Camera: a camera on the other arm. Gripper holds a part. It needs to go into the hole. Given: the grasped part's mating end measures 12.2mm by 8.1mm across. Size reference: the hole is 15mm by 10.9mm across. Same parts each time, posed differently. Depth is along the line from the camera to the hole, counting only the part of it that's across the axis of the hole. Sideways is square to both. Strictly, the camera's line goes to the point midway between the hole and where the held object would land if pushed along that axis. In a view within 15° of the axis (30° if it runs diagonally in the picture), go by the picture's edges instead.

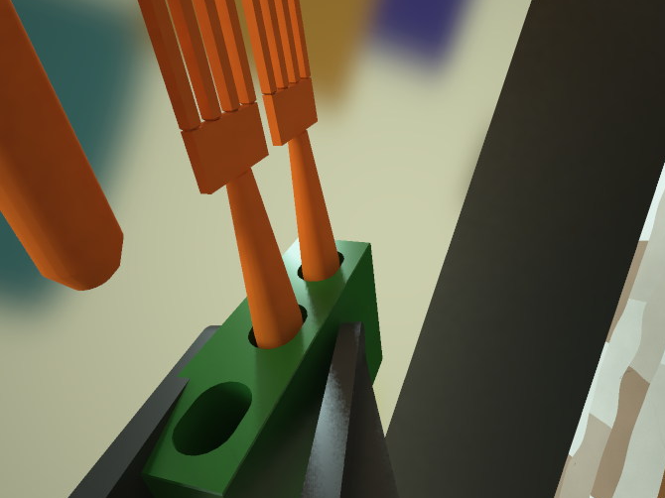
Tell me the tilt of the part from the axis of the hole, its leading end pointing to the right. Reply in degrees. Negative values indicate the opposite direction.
1.2
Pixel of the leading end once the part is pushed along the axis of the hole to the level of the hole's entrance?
(164, 404)

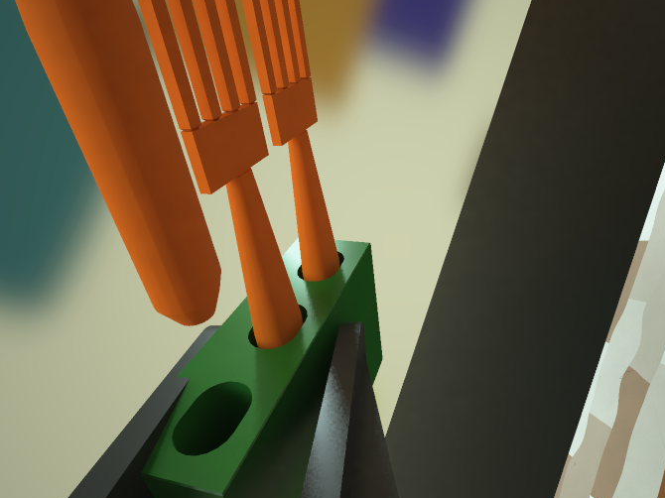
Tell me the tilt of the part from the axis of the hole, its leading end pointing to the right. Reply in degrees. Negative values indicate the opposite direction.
0.0
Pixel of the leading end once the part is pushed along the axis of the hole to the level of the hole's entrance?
(242, 423)

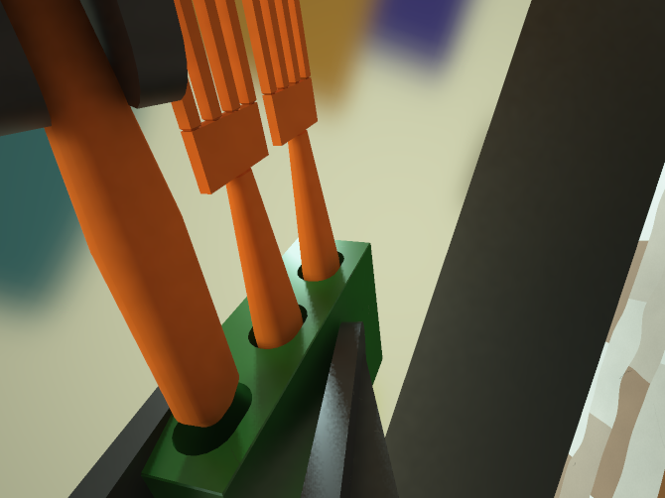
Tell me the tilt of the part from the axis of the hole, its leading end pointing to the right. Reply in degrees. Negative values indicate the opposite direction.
-0.1
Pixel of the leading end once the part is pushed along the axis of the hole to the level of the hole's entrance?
(216, 412)

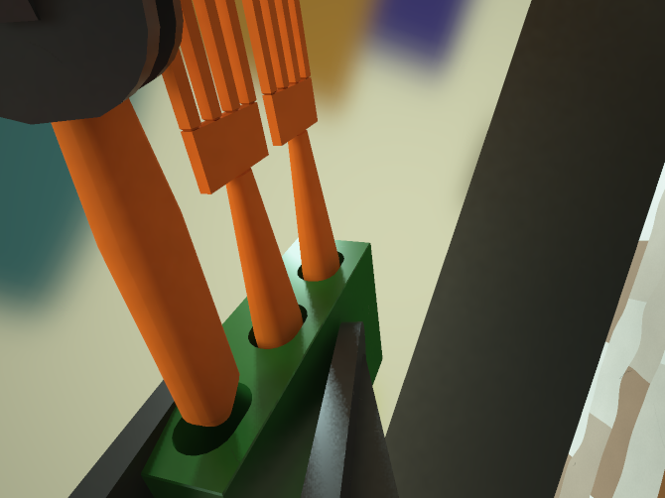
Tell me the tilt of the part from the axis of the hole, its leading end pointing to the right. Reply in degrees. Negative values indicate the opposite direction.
0.0
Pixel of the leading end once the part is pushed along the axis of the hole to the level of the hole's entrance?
(222, 417)

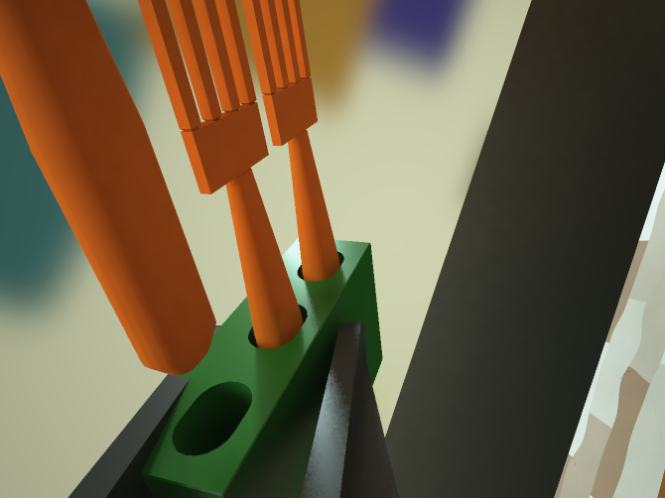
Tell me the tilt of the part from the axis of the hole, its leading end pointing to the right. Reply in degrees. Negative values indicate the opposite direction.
0.0
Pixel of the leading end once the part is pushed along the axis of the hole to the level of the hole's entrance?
(213, 415)

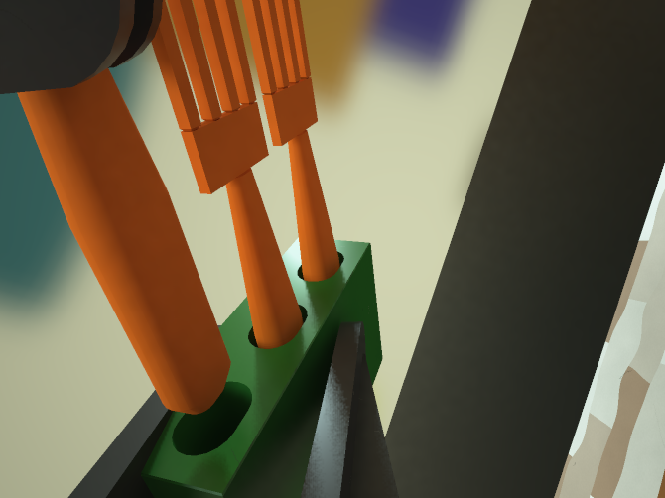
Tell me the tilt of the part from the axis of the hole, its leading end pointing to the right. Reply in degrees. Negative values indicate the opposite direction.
0.1
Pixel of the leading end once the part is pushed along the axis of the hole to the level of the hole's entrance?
(213, 414)
